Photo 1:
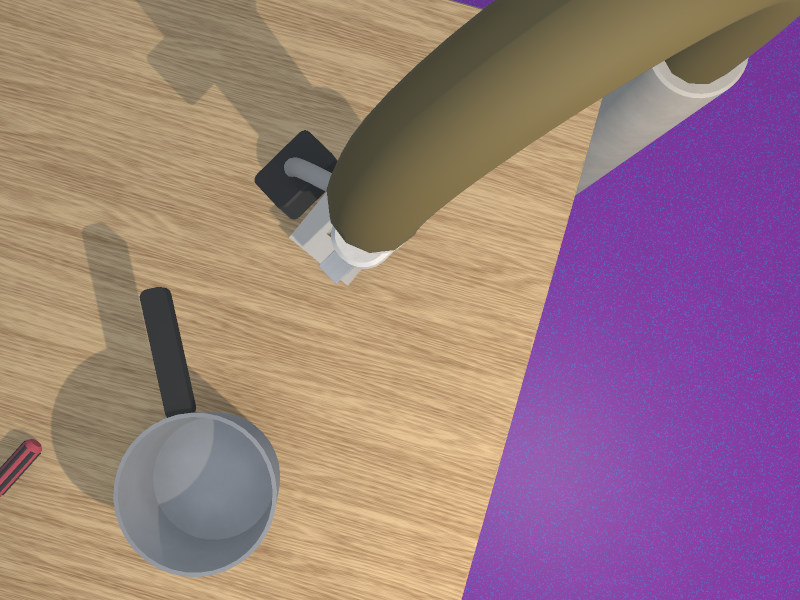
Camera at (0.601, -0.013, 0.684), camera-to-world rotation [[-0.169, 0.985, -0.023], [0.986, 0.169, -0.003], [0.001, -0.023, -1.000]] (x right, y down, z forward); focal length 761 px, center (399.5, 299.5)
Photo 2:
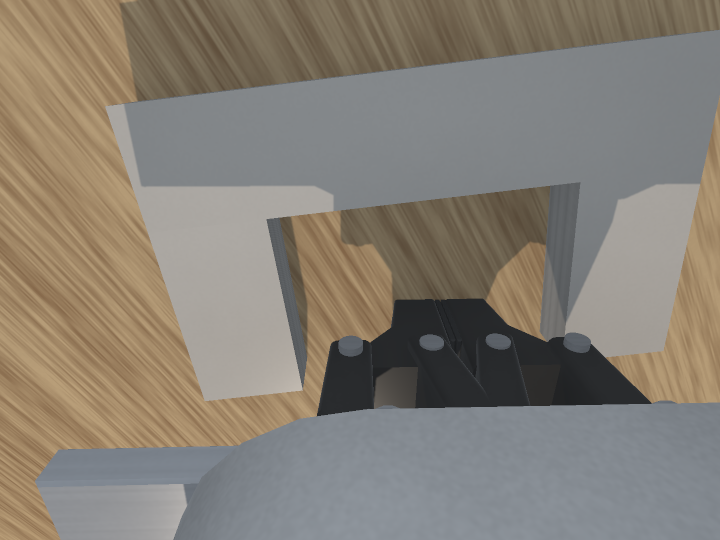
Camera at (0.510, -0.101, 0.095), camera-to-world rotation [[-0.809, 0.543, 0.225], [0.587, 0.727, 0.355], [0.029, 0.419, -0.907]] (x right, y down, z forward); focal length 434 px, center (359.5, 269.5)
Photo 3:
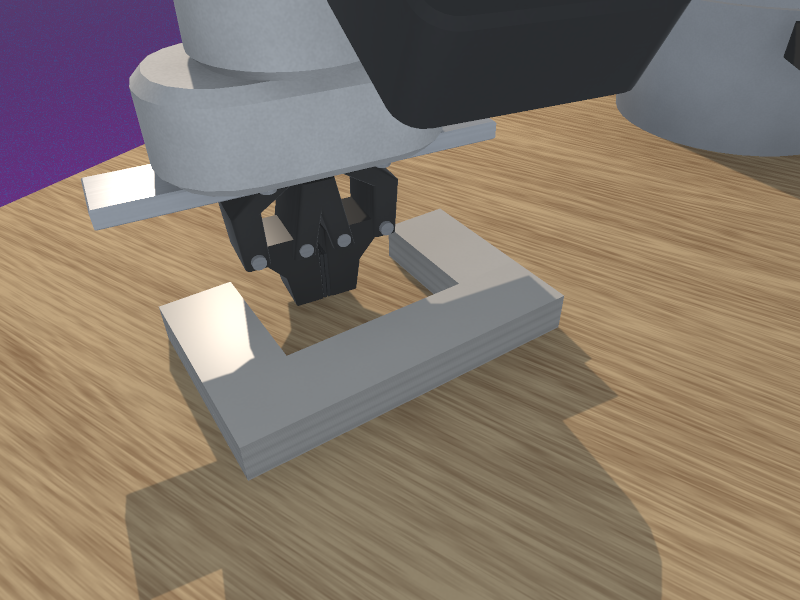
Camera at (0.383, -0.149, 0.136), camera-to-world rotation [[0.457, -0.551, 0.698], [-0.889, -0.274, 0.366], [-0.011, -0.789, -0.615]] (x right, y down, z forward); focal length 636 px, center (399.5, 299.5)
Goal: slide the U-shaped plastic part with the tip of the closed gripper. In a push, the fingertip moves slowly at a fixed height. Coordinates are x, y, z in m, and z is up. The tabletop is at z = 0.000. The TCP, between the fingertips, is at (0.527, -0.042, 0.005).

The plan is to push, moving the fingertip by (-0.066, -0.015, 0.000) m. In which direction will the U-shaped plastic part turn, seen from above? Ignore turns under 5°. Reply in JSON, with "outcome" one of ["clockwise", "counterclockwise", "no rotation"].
{"outcome": "counterclockwise"}

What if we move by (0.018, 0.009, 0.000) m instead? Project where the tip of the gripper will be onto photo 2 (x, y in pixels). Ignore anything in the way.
(396, 388)
